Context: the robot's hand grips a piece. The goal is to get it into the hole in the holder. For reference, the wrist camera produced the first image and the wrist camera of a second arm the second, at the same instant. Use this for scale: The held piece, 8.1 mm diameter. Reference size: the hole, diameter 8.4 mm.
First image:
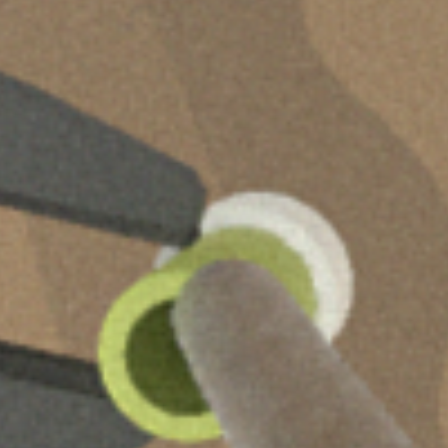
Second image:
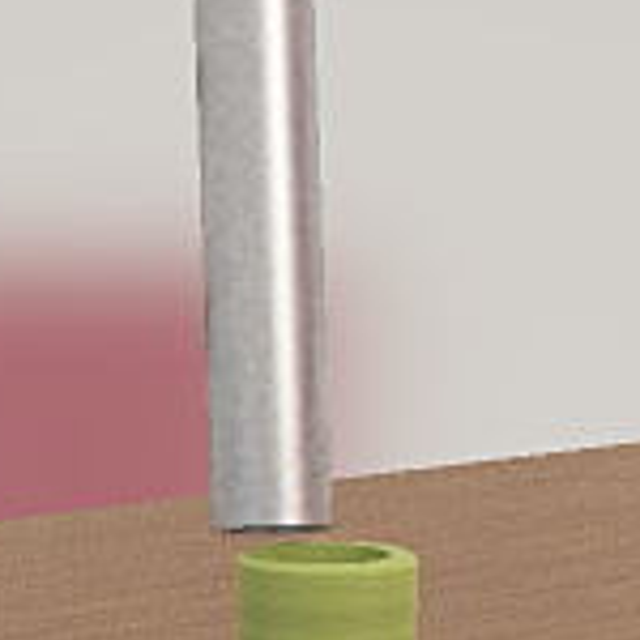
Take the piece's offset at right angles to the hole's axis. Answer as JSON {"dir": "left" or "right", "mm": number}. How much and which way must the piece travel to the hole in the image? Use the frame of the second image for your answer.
{"dir": "right", "mm": 3.7}
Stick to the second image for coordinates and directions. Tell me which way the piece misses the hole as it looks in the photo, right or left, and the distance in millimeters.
Left, 3.7 millimeters
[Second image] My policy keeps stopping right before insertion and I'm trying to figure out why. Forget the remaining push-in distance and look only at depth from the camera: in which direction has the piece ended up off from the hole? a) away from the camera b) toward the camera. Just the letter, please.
a
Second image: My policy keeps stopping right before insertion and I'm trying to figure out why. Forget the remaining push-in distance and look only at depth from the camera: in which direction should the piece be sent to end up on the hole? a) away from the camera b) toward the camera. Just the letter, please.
b
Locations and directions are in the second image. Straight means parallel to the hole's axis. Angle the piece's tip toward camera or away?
away
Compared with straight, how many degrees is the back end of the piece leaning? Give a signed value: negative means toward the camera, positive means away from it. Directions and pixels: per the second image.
+13°
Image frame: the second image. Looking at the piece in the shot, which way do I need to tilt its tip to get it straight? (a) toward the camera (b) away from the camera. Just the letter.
b
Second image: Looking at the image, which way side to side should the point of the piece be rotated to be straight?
Left
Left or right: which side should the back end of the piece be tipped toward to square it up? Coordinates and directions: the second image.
Right
